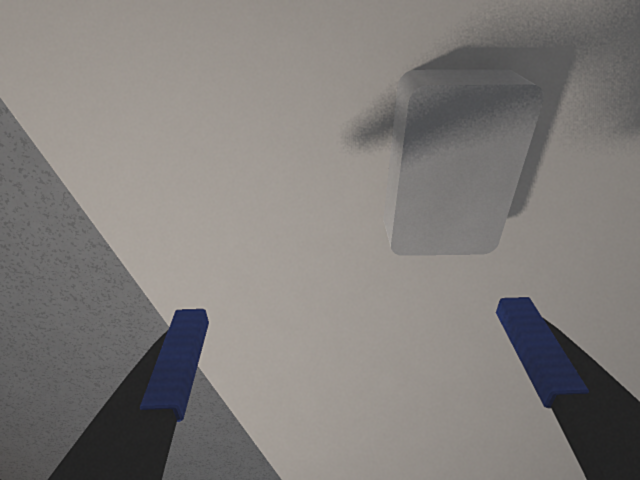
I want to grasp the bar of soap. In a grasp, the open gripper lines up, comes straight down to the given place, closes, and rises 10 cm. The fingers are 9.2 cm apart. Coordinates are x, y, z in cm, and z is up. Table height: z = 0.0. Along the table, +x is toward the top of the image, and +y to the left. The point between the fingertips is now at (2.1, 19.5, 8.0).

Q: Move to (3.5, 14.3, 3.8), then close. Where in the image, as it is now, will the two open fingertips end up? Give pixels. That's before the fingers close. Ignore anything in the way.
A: (362, 205) and (601, 197)

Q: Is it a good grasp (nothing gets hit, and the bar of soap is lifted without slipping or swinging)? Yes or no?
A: No

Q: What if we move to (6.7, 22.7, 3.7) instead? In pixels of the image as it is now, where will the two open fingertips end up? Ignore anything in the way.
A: (116, 127) and (390, 118)

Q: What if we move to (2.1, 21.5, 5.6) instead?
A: (166, 269) and (418, 260)
